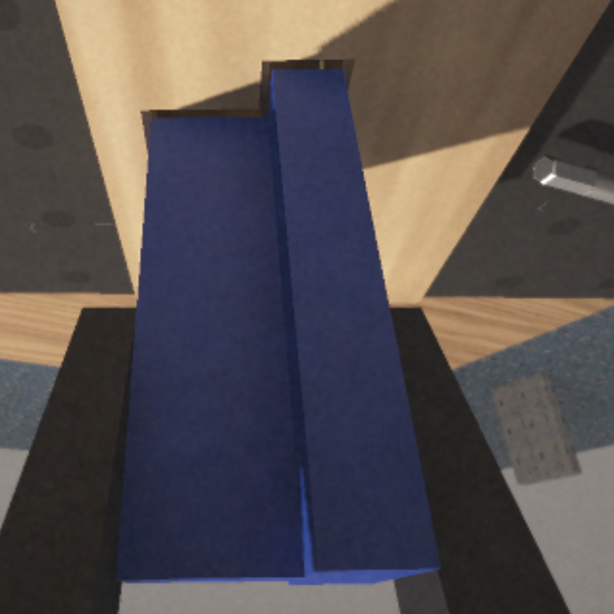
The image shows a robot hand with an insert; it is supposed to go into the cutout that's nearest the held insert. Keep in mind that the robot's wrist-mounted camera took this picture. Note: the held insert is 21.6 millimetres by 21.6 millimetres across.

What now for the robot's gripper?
It's lined up and straight, so slide it straight in.
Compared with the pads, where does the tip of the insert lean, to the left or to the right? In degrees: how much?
Left, 0.7°
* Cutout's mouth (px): (241, 131)
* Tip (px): (241, 133)
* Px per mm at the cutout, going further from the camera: 5.2
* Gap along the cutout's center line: 0.2 mm
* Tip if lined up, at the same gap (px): (241, 133)
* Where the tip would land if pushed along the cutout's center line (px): (241, 132)
